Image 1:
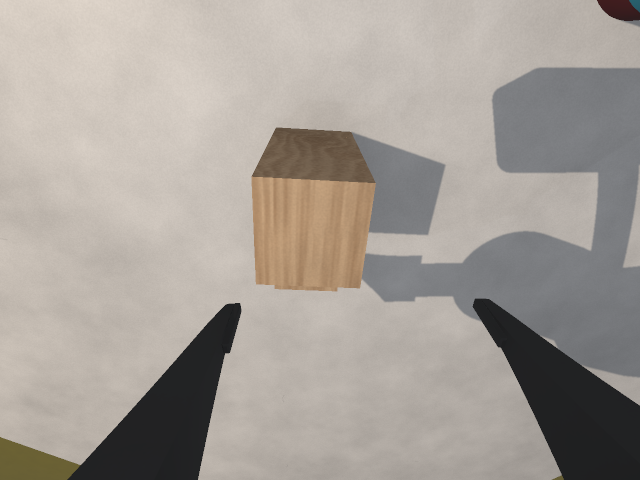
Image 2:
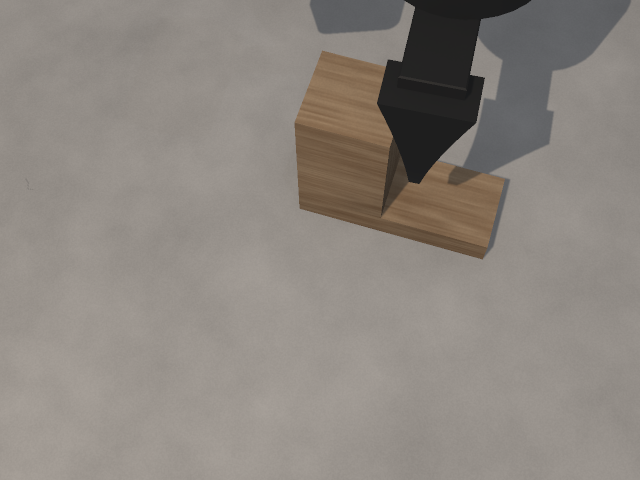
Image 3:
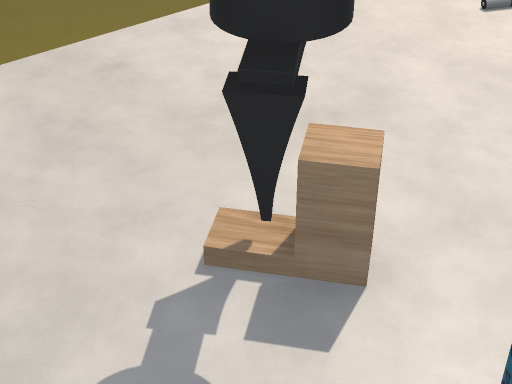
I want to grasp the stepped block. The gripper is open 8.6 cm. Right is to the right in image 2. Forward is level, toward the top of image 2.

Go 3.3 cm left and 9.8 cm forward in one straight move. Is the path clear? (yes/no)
no
